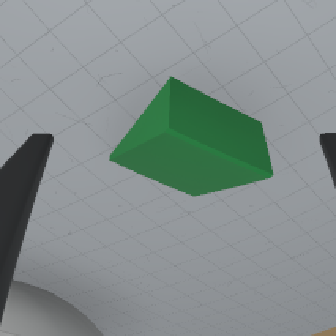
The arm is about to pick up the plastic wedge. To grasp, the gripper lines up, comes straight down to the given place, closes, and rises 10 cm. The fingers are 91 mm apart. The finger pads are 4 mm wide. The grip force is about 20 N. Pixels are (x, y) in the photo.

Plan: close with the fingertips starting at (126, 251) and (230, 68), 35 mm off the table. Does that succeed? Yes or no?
No
